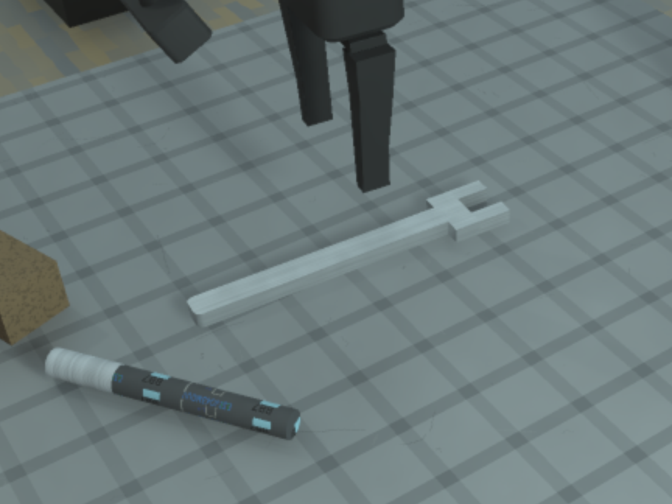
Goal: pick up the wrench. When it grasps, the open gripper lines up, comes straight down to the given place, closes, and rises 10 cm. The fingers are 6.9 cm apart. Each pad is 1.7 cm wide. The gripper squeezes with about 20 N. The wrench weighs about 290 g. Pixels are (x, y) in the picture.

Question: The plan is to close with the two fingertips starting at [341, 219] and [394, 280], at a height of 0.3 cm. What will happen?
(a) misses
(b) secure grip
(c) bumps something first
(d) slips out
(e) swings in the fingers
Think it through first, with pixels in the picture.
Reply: Way in: clear.
The fingers overlap it by 0.7 cm from their tips.
Width at the pads: 1.6 cm
Once gripped, the pads press on it head-on.
Weight: about 290 g
Center of mass: [365, 249], 0.2 cm horizontally from the middle of where it's gripped
The pads can hold that.
Answer: b
